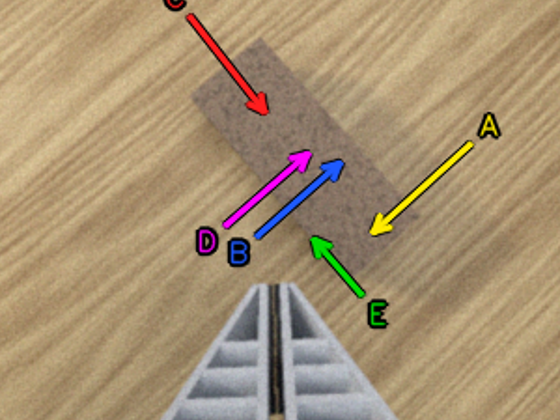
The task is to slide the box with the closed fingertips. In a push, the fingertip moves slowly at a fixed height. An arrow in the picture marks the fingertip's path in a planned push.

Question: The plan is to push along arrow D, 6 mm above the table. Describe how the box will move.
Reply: It slides along with almost no turn.
